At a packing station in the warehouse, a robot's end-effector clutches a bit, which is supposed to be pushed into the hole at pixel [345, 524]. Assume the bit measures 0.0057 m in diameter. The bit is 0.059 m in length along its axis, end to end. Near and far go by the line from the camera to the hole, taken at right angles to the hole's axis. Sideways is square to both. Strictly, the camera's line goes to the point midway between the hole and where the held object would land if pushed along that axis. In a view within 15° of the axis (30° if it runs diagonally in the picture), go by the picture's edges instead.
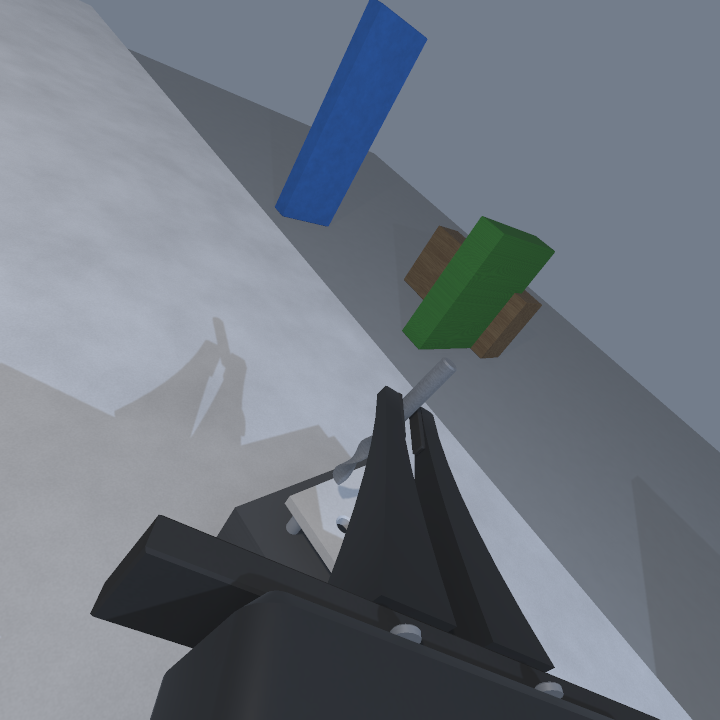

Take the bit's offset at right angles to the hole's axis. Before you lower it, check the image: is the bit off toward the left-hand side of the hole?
Yes
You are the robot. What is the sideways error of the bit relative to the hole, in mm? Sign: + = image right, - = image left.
-12.4 mm
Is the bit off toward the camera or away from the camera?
away from the camera
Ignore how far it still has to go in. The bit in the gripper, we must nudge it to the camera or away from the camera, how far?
To the camera, 5.6 mm.
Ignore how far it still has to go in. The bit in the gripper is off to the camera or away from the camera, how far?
Away from the camera, 5.6 mm.
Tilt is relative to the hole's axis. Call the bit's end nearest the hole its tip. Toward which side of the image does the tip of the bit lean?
Left
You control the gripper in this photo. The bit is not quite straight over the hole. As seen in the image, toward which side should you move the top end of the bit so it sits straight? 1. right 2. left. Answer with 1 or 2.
2
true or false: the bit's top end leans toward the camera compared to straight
false
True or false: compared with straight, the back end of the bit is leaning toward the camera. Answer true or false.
false
